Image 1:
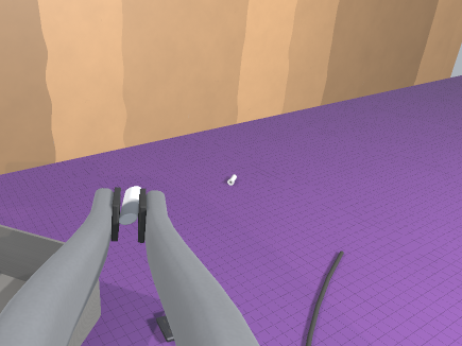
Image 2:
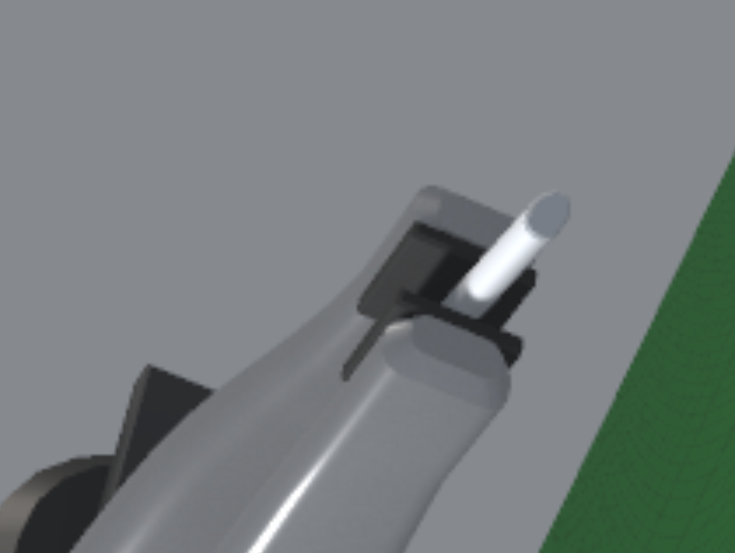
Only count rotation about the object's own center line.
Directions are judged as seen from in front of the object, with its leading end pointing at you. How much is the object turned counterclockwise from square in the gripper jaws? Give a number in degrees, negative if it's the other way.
-24

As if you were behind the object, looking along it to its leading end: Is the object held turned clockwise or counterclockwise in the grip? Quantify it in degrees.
Counterclockwise, 24 deg

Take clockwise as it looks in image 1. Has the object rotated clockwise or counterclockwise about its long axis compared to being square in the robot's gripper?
Counterclockwise

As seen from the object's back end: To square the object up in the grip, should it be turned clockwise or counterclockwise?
Clockwise
